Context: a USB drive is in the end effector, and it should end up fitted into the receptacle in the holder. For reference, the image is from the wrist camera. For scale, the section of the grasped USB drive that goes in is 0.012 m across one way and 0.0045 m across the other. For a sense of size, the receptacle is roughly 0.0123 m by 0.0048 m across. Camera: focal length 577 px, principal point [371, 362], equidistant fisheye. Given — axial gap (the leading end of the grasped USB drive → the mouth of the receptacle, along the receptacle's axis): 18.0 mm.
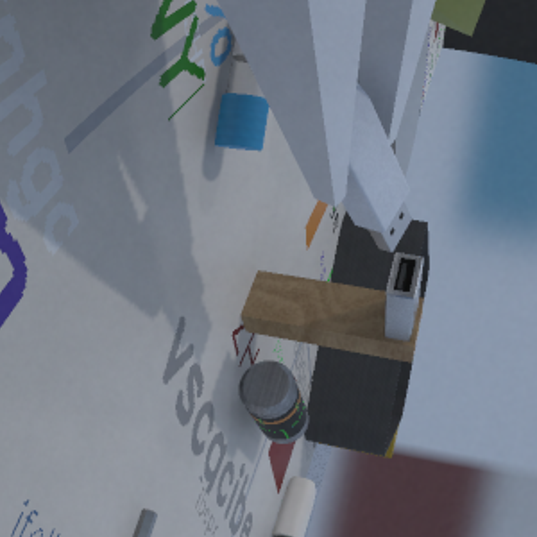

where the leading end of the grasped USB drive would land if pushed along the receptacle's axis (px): [393, 272]
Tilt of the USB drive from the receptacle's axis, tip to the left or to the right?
right
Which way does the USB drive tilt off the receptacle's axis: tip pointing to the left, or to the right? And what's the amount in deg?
right, 17.7 degrees
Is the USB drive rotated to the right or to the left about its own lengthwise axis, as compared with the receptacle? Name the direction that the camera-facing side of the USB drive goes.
left
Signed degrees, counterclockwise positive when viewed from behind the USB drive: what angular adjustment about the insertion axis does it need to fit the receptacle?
+18.5
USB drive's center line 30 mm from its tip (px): [359, 162]
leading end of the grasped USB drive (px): [395, 233]
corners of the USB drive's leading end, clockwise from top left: [398, 215], [412, 218], [392, 253], [378, 249]
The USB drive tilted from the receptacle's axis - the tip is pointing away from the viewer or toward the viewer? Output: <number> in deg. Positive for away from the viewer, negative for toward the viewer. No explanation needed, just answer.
+5.7
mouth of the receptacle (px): [405, 274]
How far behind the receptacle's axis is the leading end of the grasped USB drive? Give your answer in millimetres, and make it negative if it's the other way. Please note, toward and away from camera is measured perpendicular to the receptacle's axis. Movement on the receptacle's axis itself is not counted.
+0.4
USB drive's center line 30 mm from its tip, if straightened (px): [399, 151]
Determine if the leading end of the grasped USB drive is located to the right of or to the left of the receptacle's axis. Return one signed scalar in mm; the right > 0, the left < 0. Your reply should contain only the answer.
-3.4
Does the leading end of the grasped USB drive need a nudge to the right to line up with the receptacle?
yes
